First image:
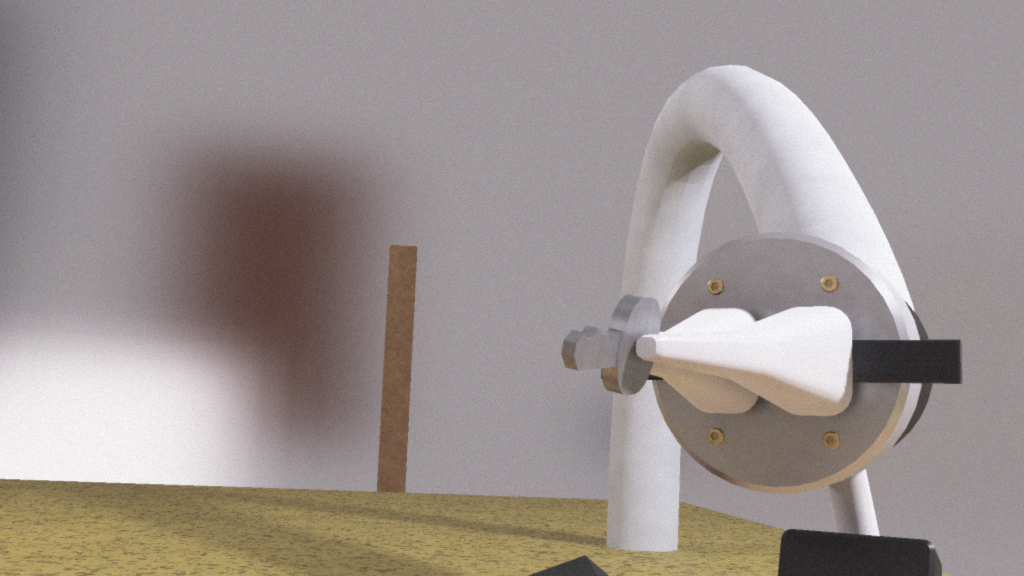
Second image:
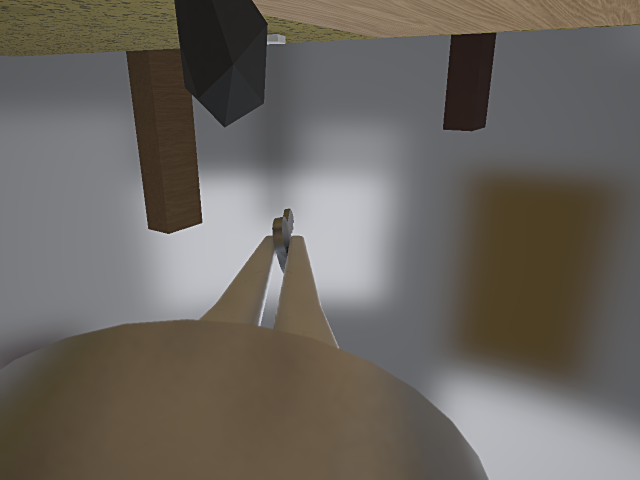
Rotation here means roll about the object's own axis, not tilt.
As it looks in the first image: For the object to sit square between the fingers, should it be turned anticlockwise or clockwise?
Anticlockwise
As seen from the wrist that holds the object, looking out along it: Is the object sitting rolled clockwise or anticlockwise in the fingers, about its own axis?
Anticlockwise
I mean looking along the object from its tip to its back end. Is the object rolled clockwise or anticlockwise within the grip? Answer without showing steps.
Clockwise
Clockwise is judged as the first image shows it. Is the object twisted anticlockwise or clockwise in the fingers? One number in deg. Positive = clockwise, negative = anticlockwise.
12.4
